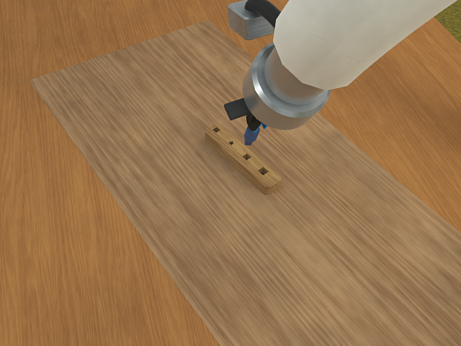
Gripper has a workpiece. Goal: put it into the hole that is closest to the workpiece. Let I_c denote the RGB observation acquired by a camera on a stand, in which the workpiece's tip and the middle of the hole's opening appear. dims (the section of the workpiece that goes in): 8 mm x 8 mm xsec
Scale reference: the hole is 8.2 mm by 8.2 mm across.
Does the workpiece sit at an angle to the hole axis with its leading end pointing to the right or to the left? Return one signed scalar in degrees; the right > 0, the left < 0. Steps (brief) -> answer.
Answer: Leading end at [247, 142]
20 mm back along its center line: [251, 132]
If it were straight, that would be at [249, 130]
The difference has a component of 2.9 px to the right
At about 0.88 px/mm, that's 2.9 / 0.88 = 3.3 mm
Its back end leans asin(3.3 / 20) = 9° that way, so its leading end points to the left
Answer: -9
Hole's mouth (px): [246, 156]
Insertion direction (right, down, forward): [-0.07, 0.66, 0.75]
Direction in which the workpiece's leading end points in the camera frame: [-0.21, 0.52, 0.83]
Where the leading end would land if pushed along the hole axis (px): [245, 155]
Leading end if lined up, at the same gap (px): [248, 143]
